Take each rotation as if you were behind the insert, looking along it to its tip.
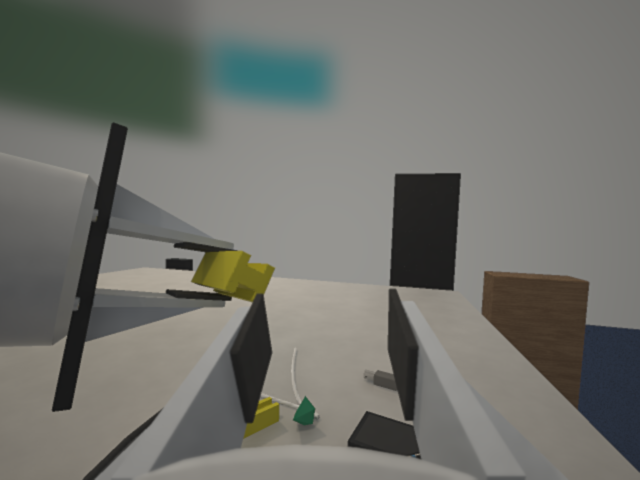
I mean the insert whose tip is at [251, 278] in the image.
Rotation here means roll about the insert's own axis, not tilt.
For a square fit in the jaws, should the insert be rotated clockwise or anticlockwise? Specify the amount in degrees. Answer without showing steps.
17 deg clockwise
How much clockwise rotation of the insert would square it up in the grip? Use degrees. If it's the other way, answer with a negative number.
17
